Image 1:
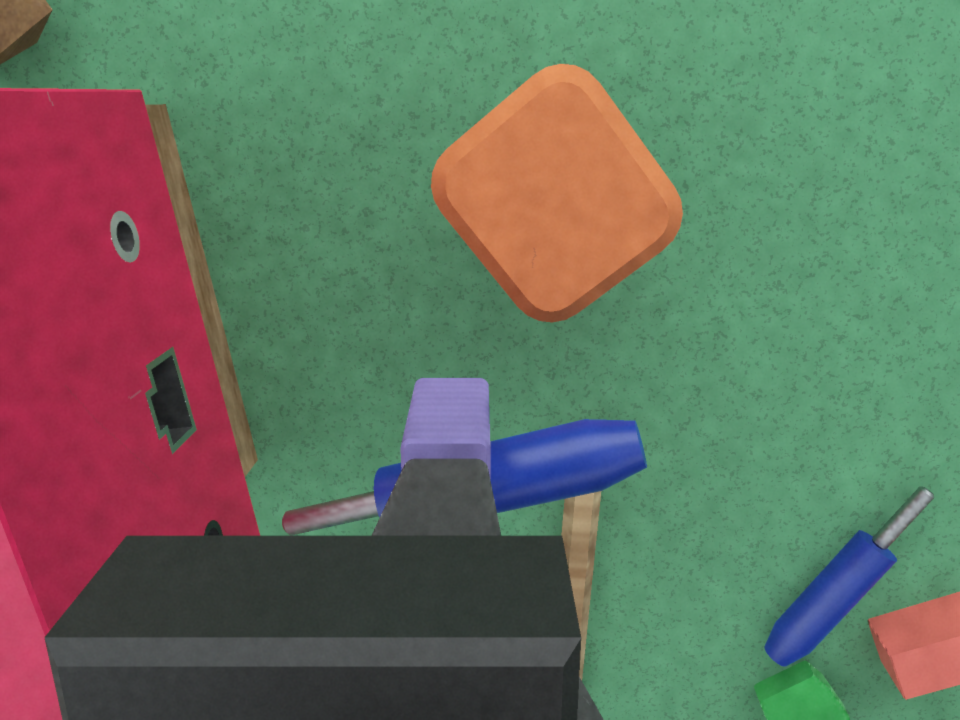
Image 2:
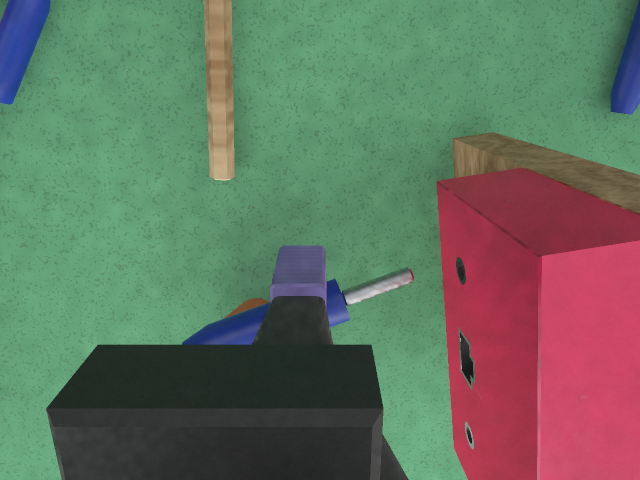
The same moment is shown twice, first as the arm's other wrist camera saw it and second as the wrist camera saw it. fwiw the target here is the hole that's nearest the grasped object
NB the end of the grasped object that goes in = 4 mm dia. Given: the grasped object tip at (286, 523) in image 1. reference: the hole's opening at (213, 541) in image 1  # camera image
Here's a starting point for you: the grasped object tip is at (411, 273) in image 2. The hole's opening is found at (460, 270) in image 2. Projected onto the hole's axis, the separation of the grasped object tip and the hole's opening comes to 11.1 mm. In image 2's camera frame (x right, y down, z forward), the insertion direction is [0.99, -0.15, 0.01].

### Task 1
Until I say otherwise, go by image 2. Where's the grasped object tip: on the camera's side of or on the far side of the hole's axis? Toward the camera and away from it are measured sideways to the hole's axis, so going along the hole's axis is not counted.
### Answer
Far side

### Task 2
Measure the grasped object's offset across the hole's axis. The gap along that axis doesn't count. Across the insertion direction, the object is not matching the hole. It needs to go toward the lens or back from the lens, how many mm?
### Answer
Toward the lens, 2.9 mm.

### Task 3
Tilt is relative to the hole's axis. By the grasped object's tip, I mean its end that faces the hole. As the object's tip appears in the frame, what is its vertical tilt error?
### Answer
Tip tilted up
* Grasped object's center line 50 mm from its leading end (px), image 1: (589, 455)
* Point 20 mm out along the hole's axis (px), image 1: (335, 530)
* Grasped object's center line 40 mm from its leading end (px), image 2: (257, 330)
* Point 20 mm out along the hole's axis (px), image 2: (378, 283)
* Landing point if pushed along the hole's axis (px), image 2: (456, 266)
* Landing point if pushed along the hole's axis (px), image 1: (220, 530)

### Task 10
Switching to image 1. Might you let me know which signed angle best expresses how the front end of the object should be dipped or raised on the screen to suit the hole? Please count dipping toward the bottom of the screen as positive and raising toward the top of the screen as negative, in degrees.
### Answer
-6°

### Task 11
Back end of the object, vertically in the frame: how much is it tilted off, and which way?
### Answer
6°, up
